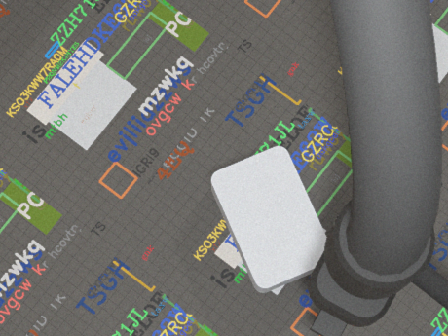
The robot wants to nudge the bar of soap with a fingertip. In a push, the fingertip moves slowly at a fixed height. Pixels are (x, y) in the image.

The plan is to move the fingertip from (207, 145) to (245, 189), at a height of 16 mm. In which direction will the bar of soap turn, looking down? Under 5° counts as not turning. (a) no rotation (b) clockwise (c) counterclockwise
a
